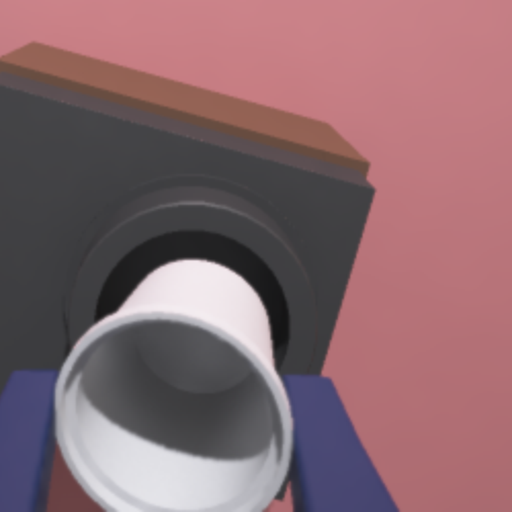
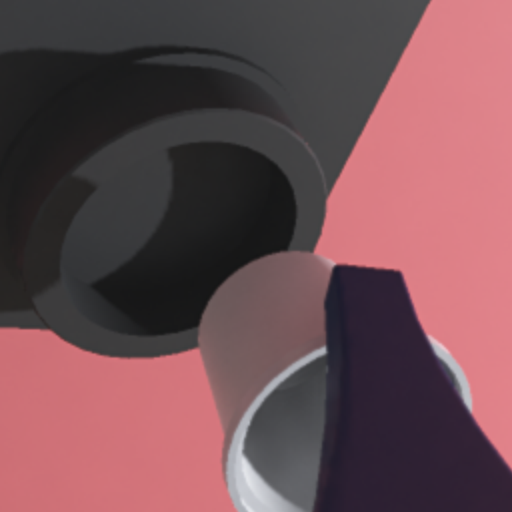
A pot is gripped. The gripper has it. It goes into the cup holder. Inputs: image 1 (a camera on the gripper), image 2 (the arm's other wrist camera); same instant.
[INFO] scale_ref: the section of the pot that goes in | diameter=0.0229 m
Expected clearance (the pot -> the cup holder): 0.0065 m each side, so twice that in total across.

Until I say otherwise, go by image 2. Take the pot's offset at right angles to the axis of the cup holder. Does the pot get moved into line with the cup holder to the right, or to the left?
left
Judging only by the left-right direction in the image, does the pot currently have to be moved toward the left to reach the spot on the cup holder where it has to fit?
Yes
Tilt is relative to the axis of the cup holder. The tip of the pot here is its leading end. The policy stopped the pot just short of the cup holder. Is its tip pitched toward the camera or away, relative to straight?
Its tip is pitched away from the camera.
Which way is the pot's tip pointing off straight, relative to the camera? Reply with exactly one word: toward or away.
away
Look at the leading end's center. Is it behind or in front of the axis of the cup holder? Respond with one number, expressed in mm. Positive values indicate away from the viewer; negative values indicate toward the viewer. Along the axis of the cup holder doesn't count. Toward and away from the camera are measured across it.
+4
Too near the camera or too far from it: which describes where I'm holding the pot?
Too far from it.
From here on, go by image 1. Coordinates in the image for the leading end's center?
[197, 328]
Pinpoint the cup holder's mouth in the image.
[191, 326]
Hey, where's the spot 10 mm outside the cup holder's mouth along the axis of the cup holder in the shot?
[193, 351]
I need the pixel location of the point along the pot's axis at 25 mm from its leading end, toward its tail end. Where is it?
[169, 424]
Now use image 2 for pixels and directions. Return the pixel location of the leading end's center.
[279, 324]
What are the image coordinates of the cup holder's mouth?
[182, 244]
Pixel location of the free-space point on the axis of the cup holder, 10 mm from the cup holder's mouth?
[205, 290]
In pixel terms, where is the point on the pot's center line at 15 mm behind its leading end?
[319, 390]
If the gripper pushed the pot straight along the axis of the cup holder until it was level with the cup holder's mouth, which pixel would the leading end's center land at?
[232, 239]
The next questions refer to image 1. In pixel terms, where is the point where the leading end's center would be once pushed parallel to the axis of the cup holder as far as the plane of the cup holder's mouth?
[194, 284]
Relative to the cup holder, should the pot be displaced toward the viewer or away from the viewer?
Away from the viewer
